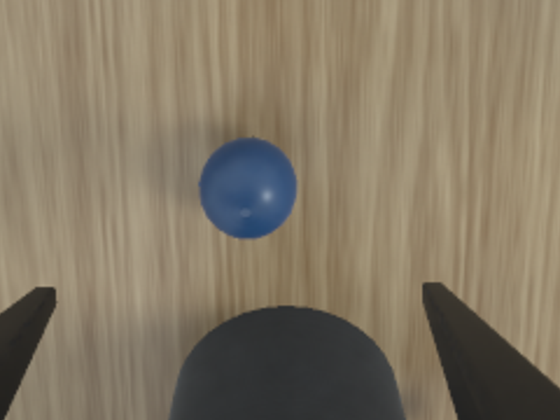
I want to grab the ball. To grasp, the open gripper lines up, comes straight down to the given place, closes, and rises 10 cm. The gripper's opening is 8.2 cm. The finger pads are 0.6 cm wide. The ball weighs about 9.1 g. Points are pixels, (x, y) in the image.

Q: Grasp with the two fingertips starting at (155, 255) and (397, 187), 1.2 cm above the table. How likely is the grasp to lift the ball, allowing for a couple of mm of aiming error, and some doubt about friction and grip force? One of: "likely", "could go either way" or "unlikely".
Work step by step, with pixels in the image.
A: Way in: clear.
The fingers overlap it by 1.2 cm from their tips.
They meet a corner or a slope.
That's too steep for friction to hold.
Answer: unlikely
